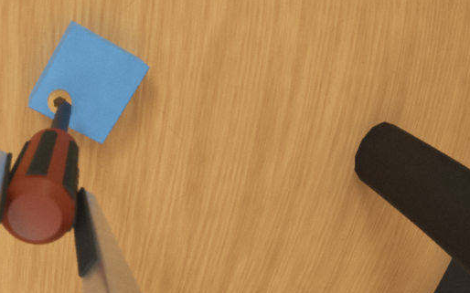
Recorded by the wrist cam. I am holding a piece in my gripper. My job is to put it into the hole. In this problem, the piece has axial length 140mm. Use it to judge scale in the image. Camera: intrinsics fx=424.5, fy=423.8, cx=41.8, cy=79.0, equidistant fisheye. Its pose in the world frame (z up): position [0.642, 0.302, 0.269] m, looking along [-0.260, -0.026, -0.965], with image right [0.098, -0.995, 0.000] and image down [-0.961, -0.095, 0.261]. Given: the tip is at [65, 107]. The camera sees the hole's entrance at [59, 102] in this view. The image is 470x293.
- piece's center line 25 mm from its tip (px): [62, 117]
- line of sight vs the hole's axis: 18 degrees
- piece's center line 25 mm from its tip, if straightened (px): [67, 123]
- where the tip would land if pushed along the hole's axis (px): [64, 101]
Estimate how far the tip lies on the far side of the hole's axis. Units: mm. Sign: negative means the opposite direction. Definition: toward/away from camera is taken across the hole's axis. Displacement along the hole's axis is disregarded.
-0.3
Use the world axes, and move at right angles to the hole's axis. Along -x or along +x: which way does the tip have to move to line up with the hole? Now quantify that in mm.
1.0 mm -x
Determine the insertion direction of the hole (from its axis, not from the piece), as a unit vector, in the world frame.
[0.00, 0.00, -1.00]
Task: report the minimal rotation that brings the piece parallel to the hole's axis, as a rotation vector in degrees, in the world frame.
[7, -7, 0]
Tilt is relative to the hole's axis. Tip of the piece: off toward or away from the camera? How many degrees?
Away, 8°
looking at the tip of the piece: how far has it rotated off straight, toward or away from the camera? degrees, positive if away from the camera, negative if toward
+8°
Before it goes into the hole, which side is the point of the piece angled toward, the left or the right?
It's angled toward the right.
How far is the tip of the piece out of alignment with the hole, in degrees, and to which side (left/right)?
5 degrees, right
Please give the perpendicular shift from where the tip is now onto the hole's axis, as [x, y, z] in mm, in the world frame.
[-1.0, 2.5, 0.0]
